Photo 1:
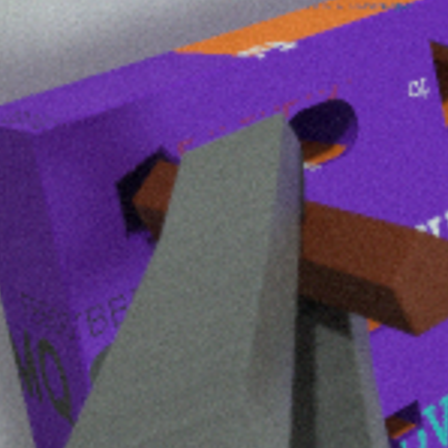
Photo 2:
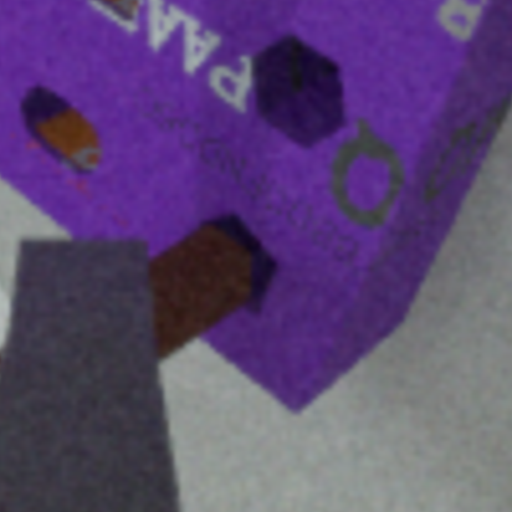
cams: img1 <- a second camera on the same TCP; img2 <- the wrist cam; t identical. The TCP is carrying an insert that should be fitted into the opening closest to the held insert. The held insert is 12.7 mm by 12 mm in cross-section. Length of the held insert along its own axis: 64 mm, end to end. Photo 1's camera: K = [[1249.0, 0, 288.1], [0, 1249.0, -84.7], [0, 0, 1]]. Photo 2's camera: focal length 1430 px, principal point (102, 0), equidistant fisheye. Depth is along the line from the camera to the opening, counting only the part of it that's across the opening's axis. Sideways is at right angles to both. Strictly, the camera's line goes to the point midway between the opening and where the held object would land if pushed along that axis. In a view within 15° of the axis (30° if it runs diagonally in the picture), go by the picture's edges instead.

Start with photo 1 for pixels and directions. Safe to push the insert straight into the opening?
No. Turn the insert 19° clockwise, as seen from its back end. Then guide it straight in.
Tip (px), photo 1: (166, 199)
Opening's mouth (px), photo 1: (158, 198)
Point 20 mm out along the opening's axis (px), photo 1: (223, 215)
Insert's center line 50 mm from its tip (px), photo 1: (362, 260)
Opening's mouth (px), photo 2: (231, 262)
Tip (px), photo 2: (220, 265)
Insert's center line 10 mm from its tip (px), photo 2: (177, 293)
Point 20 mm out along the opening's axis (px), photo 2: (141, 324)
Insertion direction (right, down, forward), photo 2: [0.66, -0.29, 0.70]
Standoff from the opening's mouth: 1.8 mm
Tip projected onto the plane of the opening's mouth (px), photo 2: (228, 259)
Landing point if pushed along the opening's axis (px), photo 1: (161, 197)
